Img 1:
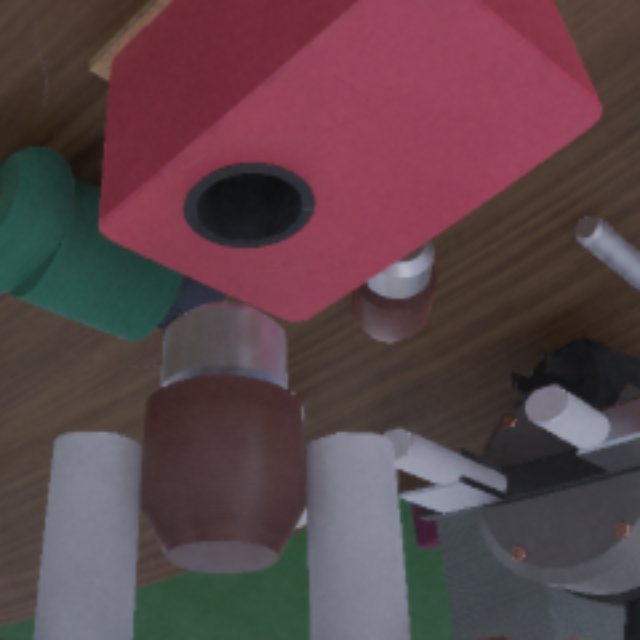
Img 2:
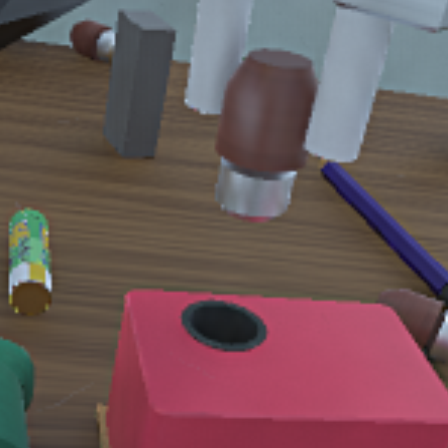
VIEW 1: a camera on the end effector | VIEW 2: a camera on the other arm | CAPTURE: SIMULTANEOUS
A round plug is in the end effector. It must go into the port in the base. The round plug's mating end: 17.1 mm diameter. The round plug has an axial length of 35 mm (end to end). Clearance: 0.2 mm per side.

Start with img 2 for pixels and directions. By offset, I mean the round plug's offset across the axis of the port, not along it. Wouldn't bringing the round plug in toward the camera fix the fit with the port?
Yes

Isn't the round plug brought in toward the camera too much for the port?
No

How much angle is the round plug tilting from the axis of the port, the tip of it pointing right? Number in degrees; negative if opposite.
2.8

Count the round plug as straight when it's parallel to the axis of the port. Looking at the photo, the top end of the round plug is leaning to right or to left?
left

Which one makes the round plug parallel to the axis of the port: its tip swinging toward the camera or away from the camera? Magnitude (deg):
0.7° away
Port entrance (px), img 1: [249, 208]
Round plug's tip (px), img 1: [225, 324]
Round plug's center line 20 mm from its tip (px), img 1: [223, 452]
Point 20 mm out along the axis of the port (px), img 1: [256, 308]
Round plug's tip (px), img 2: [249, 210]
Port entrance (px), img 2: [224, 324]
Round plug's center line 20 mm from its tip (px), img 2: [266, 127]
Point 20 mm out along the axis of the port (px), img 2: [242, 254]
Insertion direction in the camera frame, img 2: [-0.15, 0.77, 0.62]
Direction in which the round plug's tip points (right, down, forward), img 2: [-0.11, 0.79, 0.61]
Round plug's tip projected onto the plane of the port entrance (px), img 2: [224, 306]
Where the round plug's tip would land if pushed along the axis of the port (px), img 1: [218, 182]

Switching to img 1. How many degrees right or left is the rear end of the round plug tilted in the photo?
2.8° left.

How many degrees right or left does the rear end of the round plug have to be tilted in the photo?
2.8° right.
